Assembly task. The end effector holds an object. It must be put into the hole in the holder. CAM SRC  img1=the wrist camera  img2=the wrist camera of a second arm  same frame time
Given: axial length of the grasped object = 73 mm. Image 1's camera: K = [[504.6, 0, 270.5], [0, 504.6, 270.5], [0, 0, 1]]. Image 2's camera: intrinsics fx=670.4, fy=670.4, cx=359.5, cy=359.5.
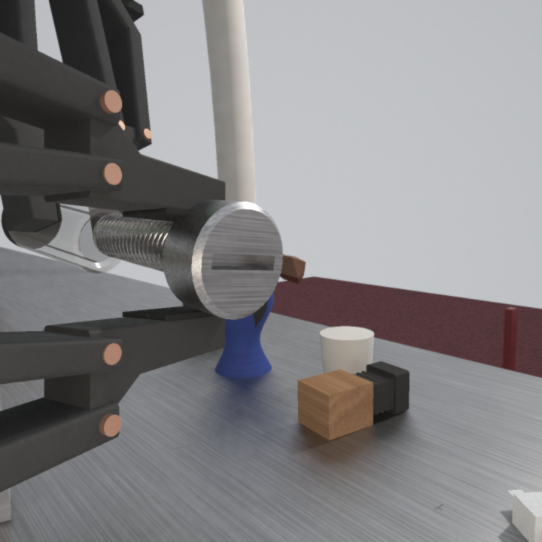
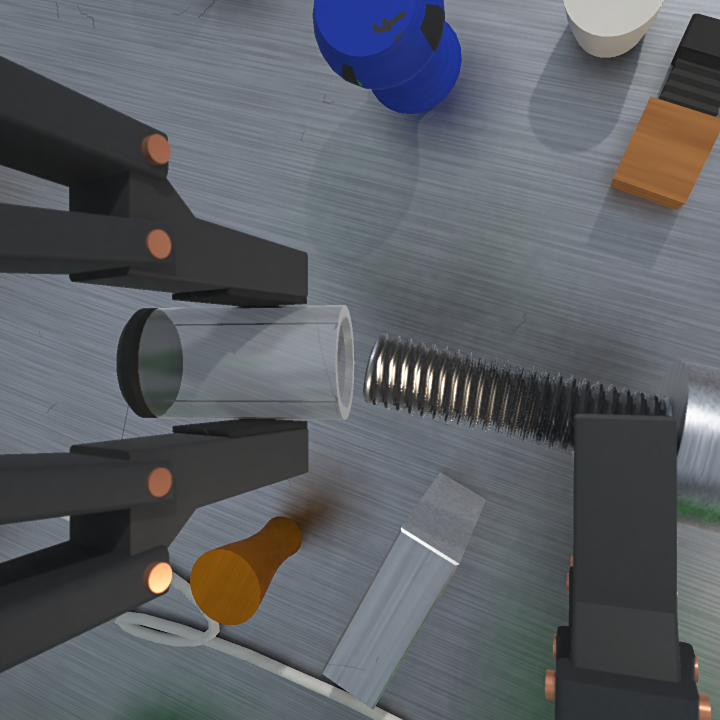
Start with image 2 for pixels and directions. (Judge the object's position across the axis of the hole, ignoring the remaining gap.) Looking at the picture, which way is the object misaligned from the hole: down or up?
Down
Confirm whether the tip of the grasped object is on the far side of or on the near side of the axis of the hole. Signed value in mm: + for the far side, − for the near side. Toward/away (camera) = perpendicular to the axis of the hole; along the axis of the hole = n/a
-3.2
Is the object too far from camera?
No
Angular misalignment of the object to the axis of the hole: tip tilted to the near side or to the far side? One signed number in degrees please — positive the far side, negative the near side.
5
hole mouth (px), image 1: (102, 240)
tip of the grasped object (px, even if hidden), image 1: (113, 234)
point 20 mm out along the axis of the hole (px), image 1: (140, 251)
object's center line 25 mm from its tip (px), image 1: (148, 242)
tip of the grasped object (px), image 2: (373, 367)
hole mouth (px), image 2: (345, 362)
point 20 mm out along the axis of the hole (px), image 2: (437, 361)
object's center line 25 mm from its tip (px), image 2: (490, 395)
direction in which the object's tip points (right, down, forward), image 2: [-0.95, -0.23, 0.21]
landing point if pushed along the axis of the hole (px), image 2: (343, 367)
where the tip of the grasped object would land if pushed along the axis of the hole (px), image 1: (101, 231)
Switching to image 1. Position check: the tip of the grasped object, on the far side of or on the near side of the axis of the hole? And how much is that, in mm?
near side, 1.8 mm
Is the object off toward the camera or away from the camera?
toward the camera
